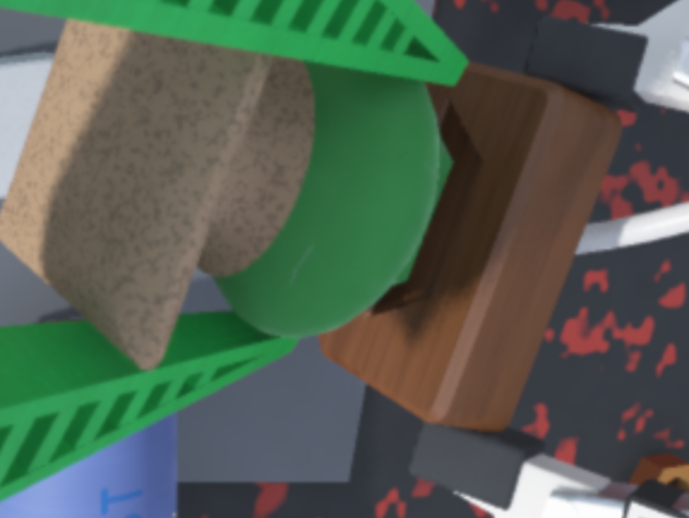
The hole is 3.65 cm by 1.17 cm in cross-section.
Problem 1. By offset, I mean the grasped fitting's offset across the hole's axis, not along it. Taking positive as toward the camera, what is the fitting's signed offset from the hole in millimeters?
+3.2 mm
